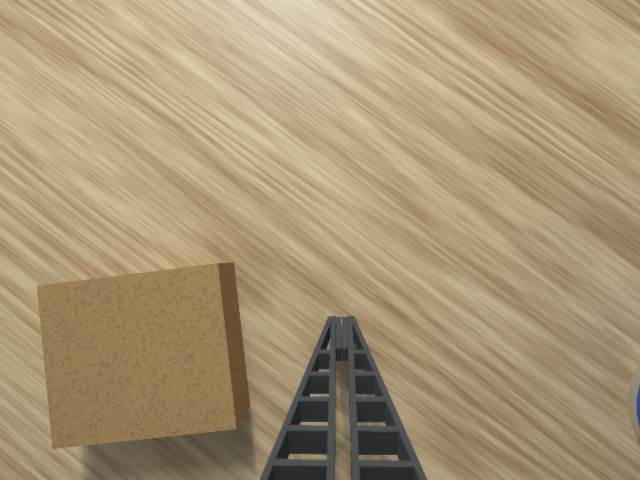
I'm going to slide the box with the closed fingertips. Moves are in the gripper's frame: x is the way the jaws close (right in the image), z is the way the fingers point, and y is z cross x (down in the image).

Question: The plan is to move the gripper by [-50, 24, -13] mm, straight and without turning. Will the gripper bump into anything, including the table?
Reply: Yes.
